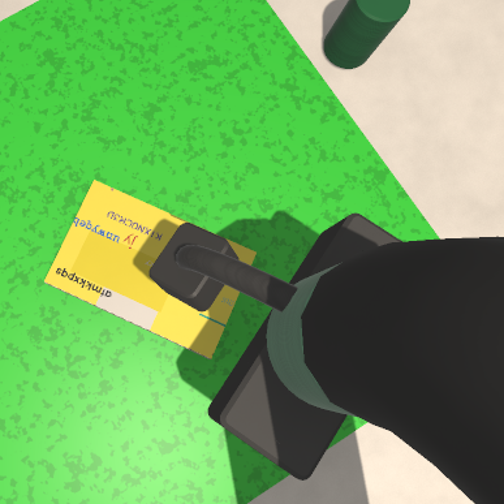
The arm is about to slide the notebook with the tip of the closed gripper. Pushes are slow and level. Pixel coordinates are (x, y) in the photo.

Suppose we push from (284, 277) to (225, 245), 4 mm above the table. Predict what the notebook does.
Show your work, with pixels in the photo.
In the photo, it goes mostly left.
The center of mass is at (150, 268).
The push's line passes above the center of mass.
Pushing left, above the center of mass, turns it counterclockwise.
Answer: It slides, and turns counterclockwise by about 10° (seen from above).
